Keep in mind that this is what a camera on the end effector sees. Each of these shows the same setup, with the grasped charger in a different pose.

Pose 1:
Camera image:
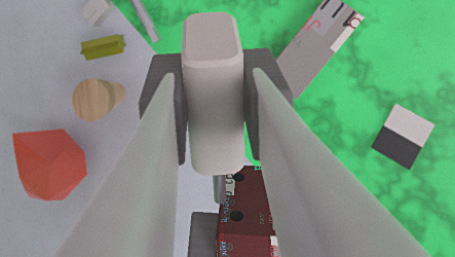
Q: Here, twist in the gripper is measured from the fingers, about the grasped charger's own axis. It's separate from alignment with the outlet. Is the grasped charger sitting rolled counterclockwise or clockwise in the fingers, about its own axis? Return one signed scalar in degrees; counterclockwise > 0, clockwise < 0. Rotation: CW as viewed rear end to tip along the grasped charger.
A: 0
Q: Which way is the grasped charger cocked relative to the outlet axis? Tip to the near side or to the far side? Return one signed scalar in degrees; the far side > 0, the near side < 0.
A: 10
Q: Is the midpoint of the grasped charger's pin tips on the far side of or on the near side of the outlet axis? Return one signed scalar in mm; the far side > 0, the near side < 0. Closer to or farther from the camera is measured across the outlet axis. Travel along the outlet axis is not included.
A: 1.5
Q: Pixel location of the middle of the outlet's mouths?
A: (237, 195)
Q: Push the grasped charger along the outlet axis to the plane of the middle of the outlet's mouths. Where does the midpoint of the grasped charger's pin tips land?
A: (219, 192)

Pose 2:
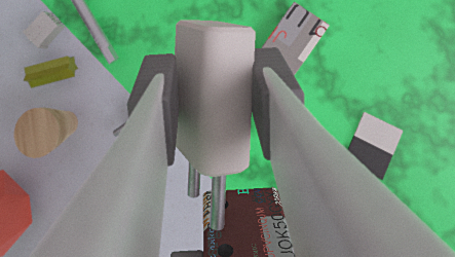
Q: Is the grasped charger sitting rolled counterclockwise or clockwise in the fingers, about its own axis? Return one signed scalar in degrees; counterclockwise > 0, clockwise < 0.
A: 23
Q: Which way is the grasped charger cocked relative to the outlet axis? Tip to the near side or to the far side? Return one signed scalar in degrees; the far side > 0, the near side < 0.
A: -10
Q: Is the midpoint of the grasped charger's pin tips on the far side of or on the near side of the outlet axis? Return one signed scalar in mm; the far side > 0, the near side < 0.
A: 2.0
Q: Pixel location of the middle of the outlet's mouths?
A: (223, 225)
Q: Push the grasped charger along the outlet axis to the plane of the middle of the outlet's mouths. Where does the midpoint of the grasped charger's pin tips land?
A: (204, 222)

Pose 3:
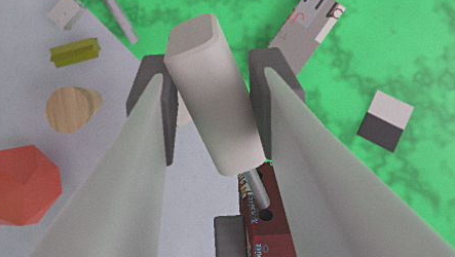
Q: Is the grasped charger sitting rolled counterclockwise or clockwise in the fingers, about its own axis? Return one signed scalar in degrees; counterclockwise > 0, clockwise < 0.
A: 0
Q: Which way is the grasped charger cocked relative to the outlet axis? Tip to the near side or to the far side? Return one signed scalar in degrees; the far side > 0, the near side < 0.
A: 3
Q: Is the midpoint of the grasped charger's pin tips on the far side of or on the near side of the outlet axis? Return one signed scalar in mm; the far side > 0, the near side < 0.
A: 0.0
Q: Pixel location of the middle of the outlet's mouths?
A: (260, 193)
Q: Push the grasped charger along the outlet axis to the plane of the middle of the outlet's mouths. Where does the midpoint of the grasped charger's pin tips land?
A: (260, 193)

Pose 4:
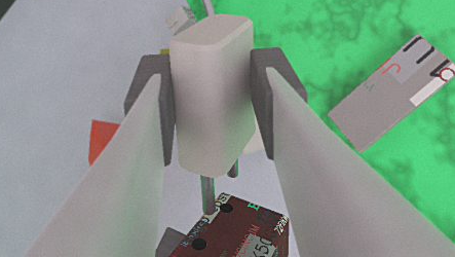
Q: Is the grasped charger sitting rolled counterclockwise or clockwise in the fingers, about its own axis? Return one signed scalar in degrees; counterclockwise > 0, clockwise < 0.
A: -30
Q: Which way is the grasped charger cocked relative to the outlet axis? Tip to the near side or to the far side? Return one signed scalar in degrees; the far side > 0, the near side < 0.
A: 5
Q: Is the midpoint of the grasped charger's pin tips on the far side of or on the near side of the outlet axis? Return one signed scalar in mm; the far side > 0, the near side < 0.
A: 5.5
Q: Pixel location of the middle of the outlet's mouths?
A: (213, 224)
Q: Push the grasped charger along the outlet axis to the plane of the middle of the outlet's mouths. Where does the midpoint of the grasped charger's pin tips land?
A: (221, 213)
